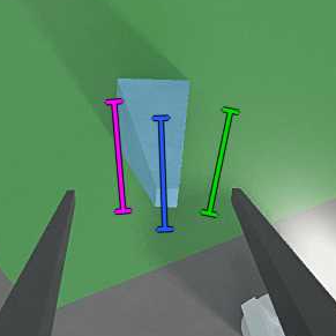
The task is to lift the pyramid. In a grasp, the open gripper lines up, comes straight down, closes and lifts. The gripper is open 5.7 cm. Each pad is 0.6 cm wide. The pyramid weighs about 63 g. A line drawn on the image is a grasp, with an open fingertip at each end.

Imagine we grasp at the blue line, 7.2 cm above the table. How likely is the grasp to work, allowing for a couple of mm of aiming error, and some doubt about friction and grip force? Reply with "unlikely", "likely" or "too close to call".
likely
